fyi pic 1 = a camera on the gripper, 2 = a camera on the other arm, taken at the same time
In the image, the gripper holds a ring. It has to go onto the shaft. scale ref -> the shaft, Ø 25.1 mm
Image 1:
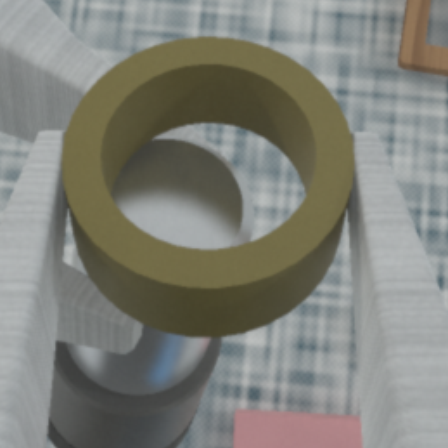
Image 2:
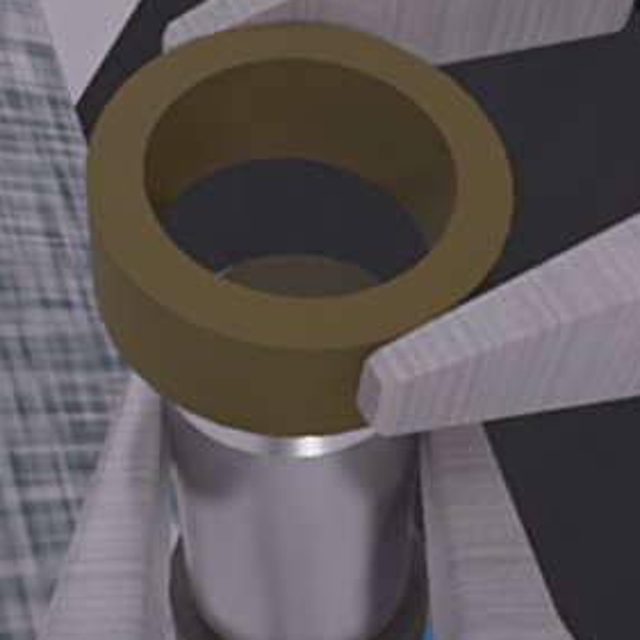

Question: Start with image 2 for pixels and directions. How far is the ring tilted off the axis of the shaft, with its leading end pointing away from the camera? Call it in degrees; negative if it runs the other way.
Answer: 8
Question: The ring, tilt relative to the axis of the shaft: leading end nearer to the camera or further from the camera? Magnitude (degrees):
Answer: 8° further
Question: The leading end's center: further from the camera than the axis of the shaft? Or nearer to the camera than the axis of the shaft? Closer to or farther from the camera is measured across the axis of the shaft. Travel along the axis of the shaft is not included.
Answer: Further
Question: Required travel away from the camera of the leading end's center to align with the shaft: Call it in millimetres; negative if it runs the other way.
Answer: -5.4
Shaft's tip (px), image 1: (170, 201)
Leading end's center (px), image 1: (208, 206)
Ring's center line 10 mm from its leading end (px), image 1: (209, 167)
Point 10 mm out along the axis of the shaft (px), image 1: (181, 162)
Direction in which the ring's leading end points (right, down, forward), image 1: [-0.05, 0.68, 0.74]
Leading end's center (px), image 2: (290, 265)
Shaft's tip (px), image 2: (292, 333)
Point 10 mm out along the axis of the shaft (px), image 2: (289, 258)
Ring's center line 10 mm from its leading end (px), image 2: (298, 199)
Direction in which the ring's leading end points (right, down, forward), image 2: [-0.10, 0.65, 0.75]
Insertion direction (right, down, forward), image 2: [0.00, 0.75, 0.66]
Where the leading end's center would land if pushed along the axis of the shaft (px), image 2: (291, 291)
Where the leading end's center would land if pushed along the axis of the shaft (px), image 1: (204, 219)
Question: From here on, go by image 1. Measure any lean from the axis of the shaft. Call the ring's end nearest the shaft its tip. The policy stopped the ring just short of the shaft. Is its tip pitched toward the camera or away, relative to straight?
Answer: Its tip is pitched away from the camera.
